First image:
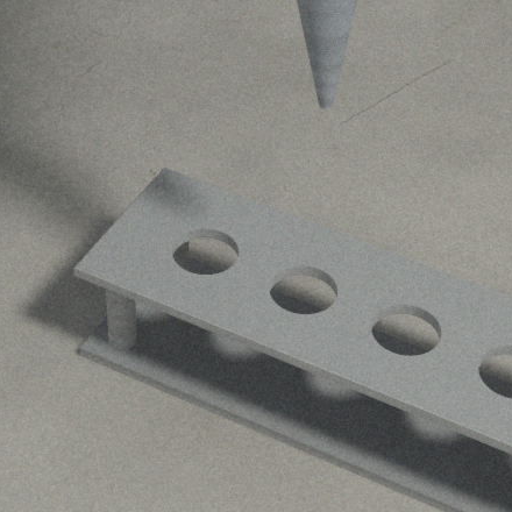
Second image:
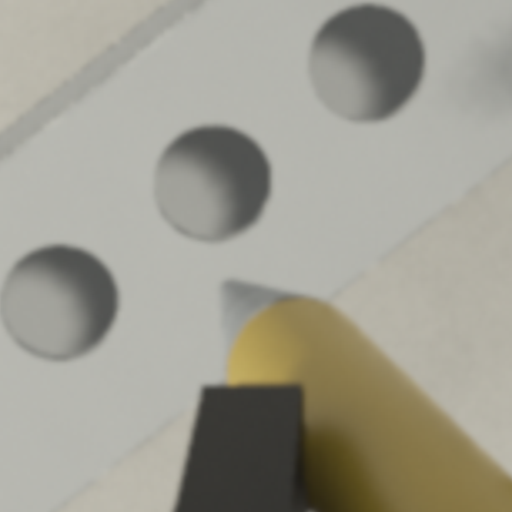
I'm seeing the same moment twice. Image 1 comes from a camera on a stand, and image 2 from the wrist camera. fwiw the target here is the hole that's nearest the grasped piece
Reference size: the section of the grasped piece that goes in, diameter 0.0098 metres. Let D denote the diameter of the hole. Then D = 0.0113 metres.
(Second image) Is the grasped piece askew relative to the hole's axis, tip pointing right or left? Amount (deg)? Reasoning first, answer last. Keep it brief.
Tip at [230, 291]
30 mm back along its center line: [333, 410]
If it were straight, that would be at [251, 408]
The difference has a component of 82.4 px right
At about 15.67 px/mm, that's 82.4 / 15.67 = 5.3 mm
Its rear end leans asin(5.3 / 30) = 10° that way, so its tip points left
So: 10 deg left

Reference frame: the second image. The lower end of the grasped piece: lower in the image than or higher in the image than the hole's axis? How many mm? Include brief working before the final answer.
Tip at [230, 291], hole at [213, 183]
Gap along the axis ≈ 37.2 mm
Pushed straight in, it lands at [213, 193]
Its miss has a component of 9.4 px down in the image
Scale that way ≈ 10.43 px/mm
Offset = 9.4 / 10.43 = 0.9 mm
So: 0.9 mm lower

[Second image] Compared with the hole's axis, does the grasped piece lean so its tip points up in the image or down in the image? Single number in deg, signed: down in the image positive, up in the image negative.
-1
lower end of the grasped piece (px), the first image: [325, 105]
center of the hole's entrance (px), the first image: [303, 289]
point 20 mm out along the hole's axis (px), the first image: [312, 197]
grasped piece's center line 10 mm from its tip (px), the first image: [326, 41]
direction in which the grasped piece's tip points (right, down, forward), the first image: [0.03, 0.79, 0.61]
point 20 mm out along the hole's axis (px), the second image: [221, 230]
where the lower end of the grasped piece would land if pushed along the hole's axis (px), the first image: [308, 288]

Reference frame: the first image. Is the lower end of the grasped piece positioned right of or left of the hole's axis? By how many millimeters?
0.8 mm right
